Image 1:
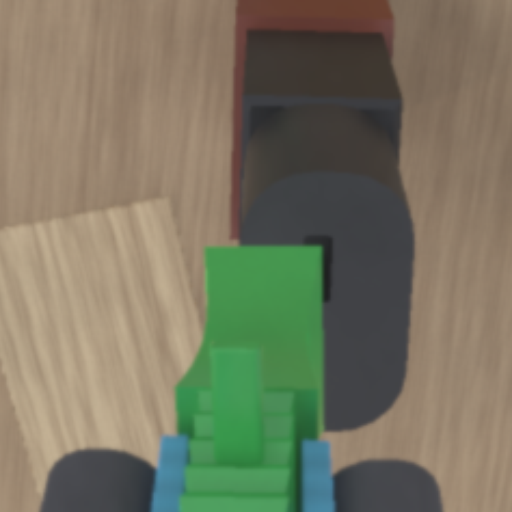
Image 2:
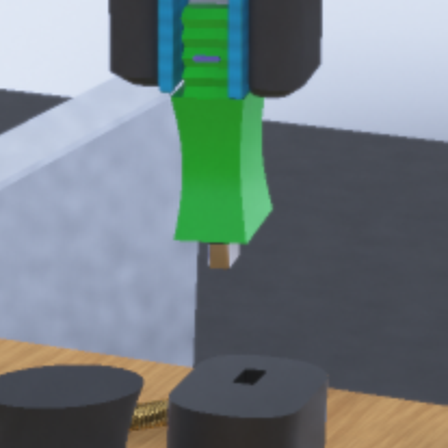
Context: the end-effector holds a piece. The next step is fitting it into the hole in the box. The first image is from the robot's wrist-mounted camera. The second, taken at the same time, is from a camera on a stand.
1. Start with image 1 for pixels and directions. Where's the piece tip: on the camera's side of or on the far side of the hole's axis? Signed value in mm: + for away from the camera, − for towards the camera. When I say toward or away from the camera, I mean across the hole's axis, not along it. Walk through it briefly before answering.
Image 1: tip at (268, 306), hole at (317, 269)
Image 2: tip at (224, 261), hole at (249, 376)
Let g be the gap along the axis, d the offset away from image 1's camera, and s the offset to the right in image 1
s ≈ -5.0 mm
In image 1 it looks 3.1 mm out along the axis: 0.46 g + 0.89 d + 0.04 s = 3.1
In image 2 it looks 16.2 mm out along the axis: 0.96 g - 0.28 d - 0.05 s = 16.2
Solving: g = 15.4 mm, d = -4.2 mm
Final answer: -4.2

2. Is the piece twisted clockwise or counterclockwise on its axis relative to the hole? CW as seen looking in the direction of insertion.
Counterclockwise

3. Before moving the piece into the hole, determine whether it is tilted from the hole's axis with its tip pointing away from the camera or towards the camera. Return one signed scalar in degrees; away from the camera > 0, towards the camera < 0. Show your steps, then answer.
If it were straight, the piece would be seen about 29° from end-on
It's seen about 31° from end-on
Its back end leans 31 - 29 = 2° away from the camera, so its tip points towards the camera
Final answer: -2

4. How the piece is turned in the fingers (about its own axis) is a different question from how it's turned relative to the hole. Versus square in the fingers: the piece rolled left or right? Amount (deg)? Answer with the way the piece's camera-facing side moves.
Left, 3 degrees
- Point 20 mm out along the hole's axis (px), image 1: (325, 371)
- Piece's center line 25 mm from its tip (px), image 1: (250, 483)
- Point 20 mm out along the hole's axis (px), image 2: (255, 240)
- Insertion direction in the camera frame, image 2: [0.00, 0.98, 0.20]
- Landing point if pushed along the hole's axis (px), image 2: (220, 364)
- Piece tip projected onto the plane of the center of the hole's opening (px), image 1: (268, 234)

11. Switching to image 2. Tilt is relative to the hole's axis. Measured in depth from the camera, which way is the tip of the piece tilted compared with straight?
Away from the camera

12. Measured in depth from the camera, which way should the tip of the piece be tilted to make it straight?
Toward the camera
